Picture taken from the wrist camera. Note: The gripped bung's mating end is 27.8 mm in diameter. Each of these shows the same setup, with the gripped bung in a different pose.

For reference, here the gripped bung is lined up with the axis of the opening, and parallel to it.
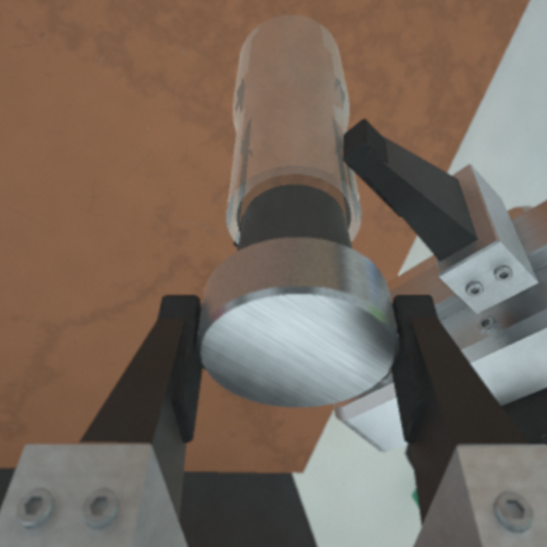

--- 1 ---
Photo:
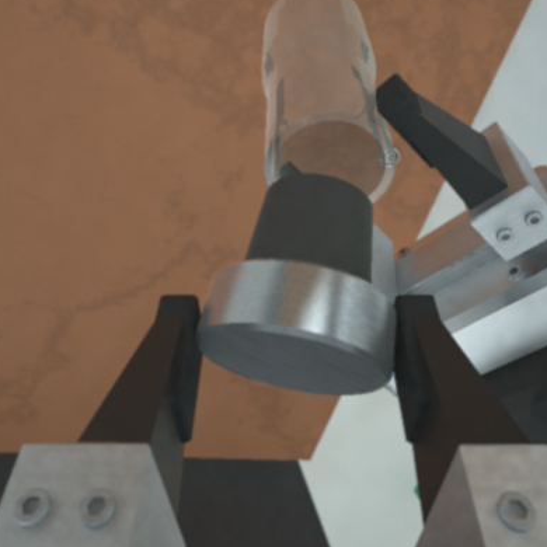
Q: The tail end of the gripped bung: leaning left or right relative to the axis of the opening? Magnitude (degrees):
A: Left, 13°
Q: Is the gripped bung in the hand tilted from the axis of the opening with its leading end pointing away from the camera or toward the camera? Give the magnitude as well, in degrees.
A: Toward, 16°

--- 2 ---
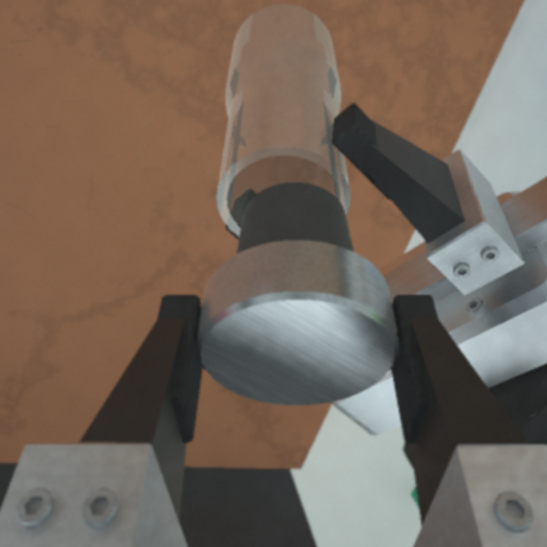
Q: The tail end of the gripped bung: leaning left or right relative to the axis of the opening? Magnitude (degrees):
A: 0°
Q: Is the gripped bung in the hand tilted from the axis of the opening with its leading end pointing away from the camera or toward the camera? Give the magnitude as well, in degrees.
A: Toward, 2°

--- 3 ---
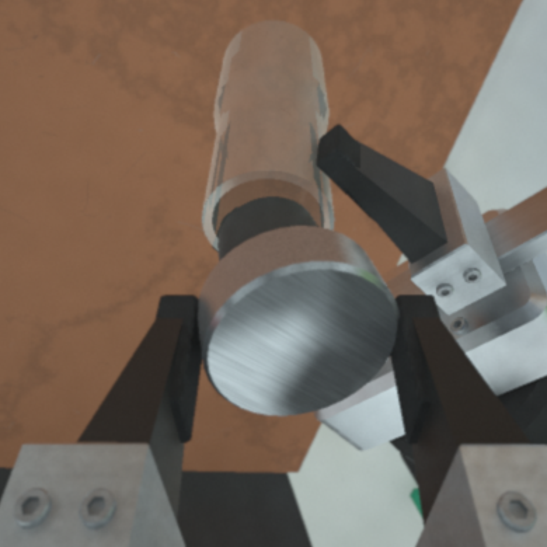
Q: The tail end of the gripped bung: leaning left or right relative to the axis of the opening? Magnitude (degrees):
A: Right, 12°
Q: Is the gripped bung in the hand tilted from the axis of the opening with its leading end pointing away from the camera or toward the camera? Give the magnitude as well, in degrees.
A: Away, 11°

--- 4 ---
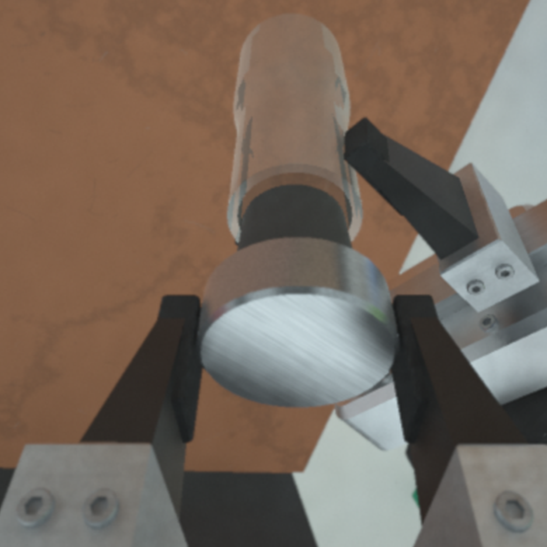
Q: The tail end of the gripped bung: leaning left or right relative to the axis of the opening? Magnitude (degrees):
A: 0°
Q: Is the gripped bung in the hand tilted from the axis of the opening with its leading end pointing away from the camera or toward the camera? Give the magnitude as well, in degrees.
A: 0°

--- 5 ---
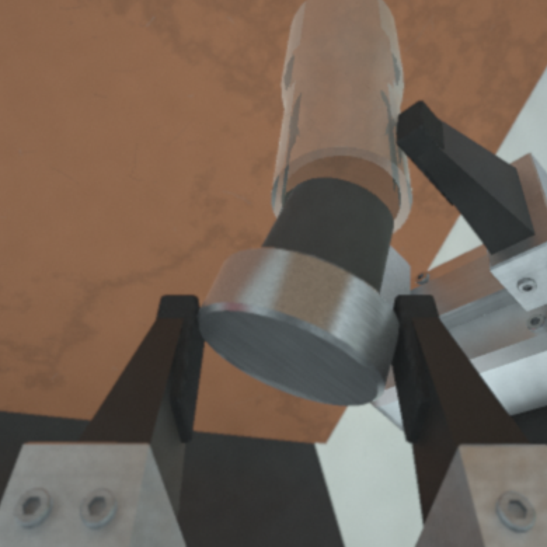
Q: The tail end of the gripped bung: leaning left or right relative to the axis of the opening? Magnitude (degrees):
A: Left, 16°
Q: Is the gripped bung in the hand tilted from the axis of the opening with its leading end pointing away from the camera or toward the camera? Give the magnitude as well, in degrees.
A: Toward, 9°

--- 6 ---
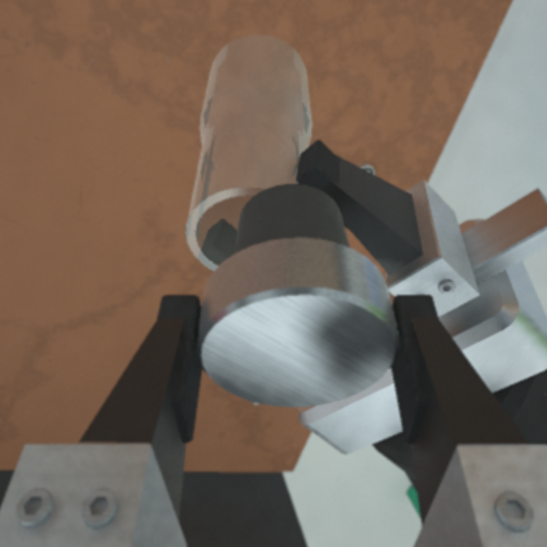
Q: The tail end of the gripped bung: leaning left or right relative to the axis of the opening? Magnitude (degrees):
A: Right, 1°
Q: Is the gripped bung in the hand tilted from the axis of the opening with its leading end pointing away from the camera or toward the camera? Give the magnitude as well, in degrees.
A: 0°

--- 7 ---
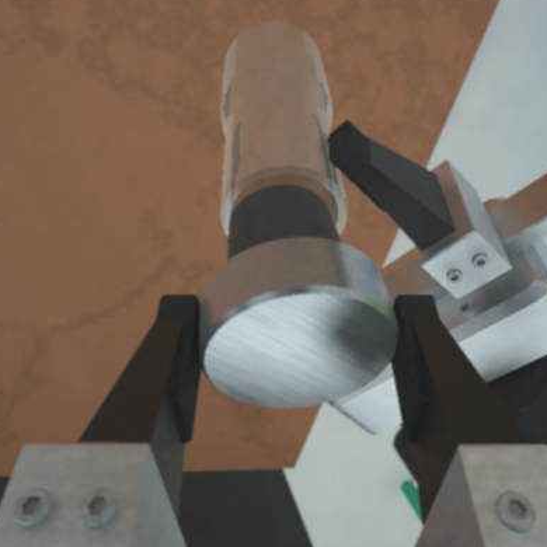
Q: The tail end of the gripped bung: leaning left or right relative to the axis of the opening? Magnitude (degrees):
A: Right, 4°
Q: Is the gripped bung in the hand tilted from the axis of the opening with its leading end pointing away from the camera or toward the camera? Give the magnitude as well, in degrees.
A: 0°
